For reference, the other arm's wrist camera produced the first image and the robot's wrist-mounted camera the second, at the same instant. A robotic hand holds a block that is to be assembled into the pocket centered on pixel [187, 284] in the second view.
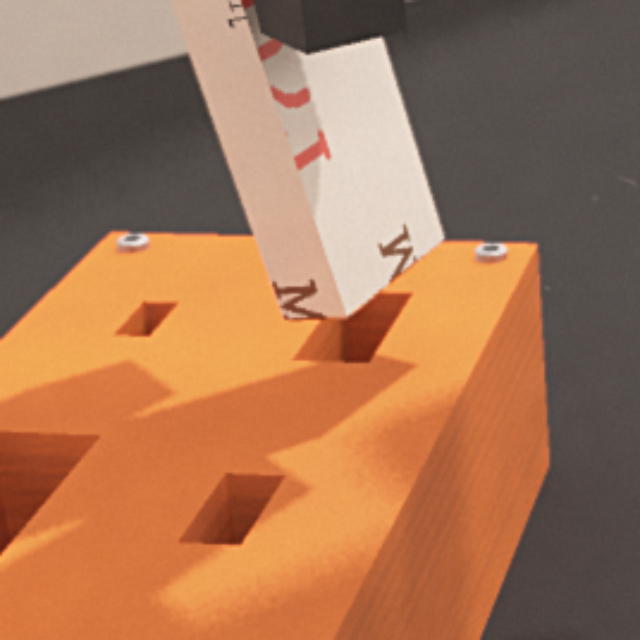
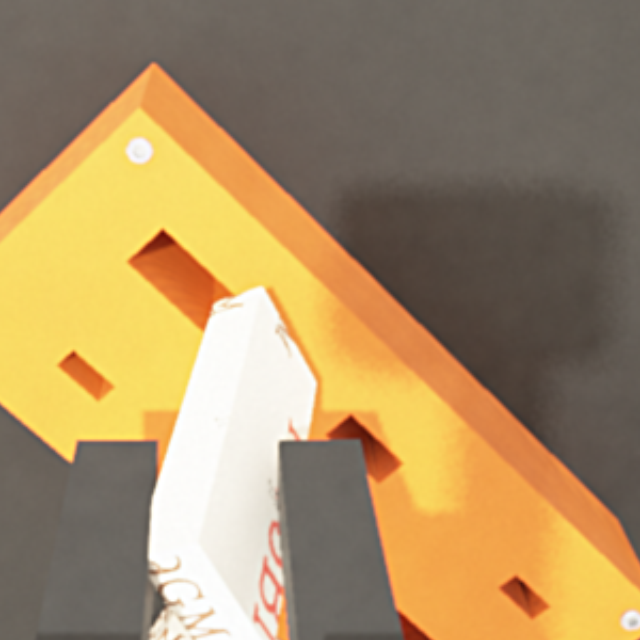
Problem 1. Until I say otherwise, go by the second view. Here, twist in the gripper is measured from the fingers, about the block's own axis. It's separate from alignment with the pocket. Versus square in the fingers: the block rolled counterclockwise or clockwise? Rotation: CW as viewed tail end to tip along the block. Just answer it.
counterclockwise
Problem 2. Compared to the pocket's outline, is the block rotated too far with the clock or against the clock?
with
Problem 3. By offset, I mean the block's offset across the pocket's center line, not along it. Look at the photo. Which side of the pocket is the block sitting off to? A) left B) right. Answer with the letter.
B
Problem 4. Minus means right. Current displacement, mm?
-15.0 mm
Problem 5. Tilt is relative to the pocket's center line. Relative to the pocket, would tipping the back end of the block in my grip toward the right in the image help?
Yes
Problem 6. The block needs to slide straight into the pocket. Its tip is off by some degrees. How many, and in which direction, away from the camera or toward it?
9.3 degrees, toward the camera.
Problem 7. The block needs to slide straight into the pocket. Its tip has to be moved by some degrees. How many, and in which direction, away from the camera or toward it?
9.3 degrees, away from the camera.
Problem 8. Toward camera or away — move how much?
5.2 mm toward the camera.
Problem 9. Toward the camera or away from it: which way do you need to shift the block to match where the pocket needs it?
Toward
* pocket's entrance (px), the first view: (354, 325)
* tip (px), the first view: (367, 281)
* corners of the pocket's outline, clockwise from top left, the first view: (340, 290), (413, 293), (369, 363), (291, 360)
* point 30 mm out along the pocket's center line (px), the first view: (331, 100)
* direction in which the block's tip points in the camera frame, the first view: [0.24, 0.86, 0.45]
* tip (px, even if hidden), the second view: (266, 341)
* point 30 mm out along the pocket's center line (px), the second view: (179, 360)
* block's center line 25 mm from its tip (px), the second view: (245, 432)
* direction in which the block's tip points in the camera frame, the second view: [0.18, -0.49, 0.85]
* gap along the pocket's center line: 12.1 mm
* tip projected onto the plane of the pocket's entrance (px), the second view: (265, 312)
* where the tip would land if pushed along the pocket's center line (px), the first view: (376, 373)
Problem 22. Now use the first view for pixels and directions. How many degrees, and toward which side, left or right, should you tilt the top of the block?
12.1 degrees, right
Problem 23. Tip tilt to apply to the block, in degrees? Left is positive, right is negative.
+12.1°
